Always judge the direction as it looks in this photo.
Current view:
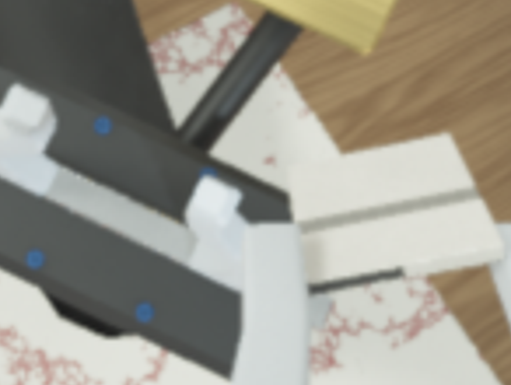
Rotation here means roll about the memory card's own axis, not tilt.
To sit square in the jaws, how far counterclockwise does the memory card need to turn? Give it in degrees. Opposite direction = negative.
-13

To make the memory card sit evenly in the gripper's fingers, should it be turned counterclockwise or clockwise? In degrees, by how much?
clockwise, 13°
